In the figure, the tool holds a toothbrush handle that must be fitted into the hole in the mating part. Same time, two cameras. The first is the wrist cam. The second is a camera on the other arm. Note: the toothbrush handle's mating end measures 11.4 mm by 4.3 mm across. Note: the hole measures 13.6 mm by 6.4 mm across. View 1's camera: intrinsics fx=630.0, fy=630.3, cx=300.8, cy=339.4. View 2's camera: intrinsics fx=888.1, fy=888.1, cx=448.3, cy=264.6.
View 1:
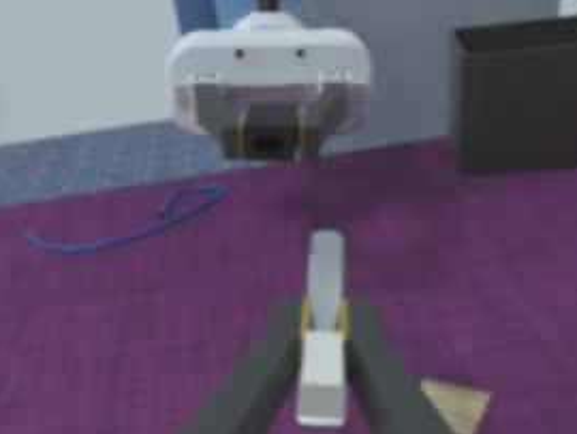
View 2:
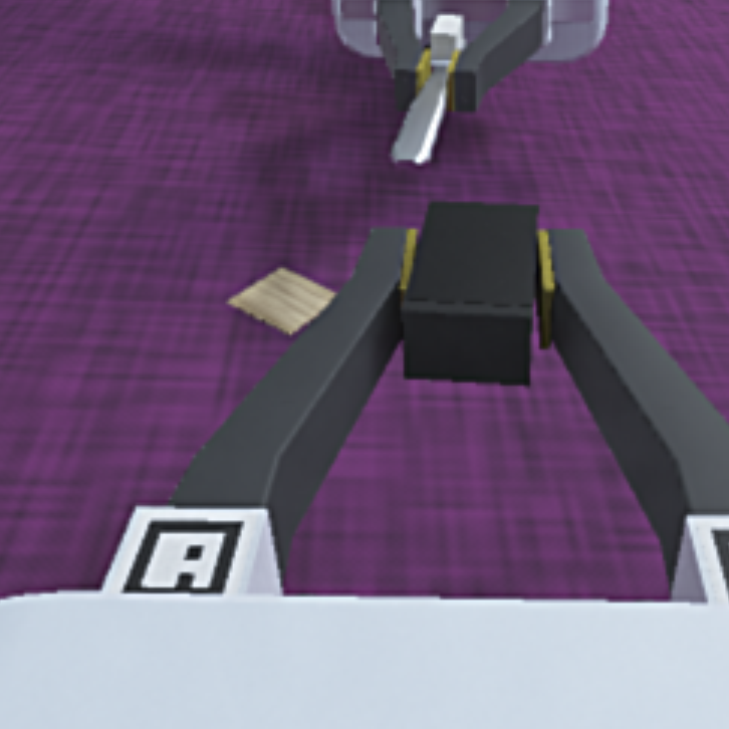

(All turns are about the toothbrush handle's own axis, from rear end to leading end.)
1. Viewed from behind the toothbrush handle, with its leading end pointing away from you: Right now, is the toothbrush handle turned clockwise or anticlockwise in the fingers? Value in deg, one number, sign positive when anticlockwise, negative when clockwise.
0
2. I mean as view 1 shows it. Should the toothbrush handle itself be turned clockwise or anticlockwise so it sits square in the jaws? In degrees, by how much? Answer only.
0°
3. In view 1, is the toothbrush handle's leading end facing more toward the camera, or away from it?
Away
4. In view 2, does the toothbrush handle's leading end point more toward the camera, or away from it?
Toward
